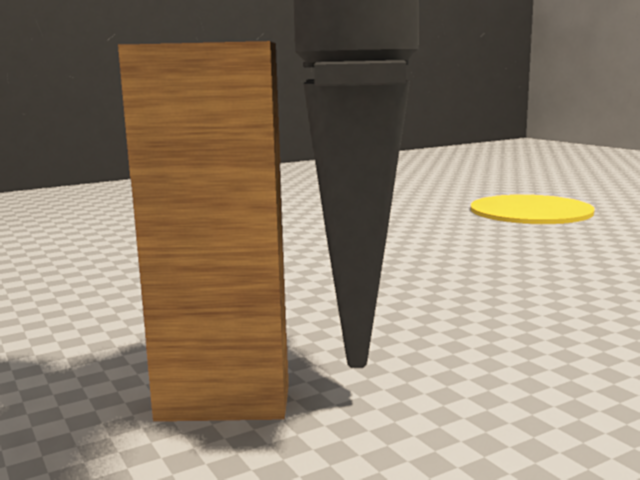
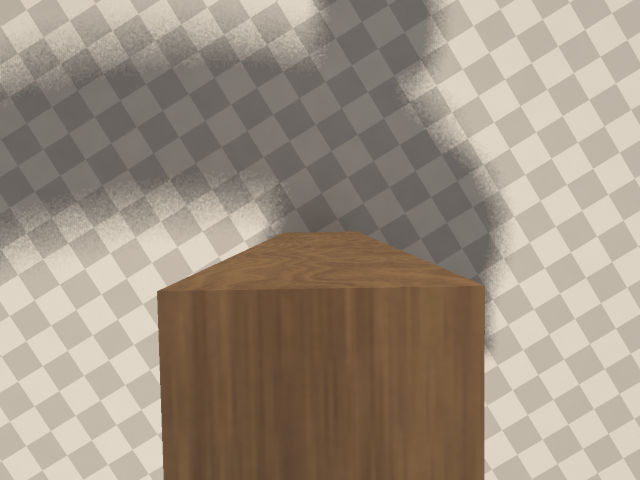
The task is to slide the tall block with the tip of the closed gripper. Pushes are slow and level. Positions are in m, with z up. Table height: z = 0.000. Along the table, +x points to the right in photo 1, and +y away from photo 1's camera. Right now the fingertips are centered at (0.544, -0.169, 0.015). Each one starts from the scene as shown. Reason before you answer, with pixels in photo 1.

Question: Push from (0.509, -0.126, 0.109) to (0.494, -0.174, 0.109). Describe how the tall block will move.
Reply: Center of mass: (213, 235)
Path: (256, 90) to (197, 98)
The push is 0.109 m up, and the edge of the base is 0.014 m past the center of mass.
Tipping takes table friction over about 0.1, and most tables have more.
Answer: It starts to tip over.

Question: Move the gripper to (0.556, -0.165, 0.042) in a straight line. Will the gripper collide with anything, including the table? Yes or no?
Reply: Path of the gripper's tip: (356, 362) to (388, 286)
Height above the table: 0.015 m to 0.042 m
Nothing is in the way.
Answer: No

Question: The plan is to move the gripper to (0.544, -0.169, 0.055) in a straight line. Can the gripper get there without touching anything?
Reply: Path of the gripper's tip: (356, 362) to (355, 253)
Height above the table: 0.015 m to 0.055 m
Nothing is in the way.
Answer: Yes

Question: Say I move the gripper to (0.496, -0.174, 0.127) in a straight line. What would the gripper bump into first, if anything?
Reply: Path of the gripper's tip: (356, 362) to (199, 38)
Height above the table: 0.015 m to 0.127 m
After 0.030 m, a finger hits the tall block at (275, 43).
Answer: The tall block
